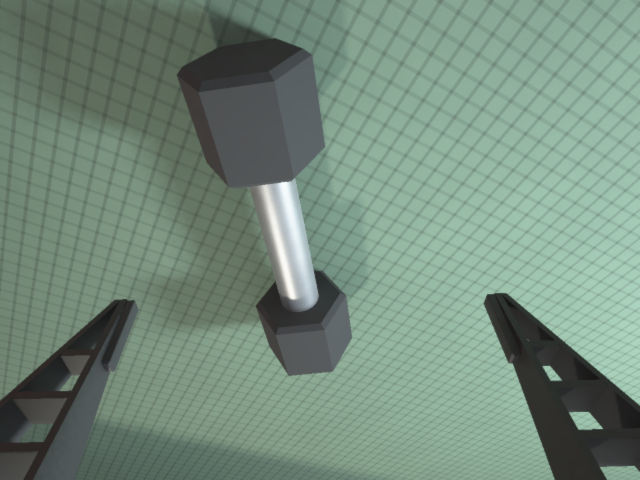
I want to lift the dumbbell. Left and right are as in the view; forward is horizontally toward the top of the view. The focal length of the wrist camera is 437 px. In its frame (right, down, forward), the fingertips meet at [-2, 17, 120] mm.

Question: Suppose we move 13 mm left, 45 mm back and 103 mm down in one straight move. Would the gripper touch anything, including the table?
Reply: No

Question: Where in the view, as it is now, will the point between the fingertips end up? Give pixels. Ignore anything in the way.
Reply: [286, 212]

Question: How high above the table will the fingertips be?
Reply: 33 mm
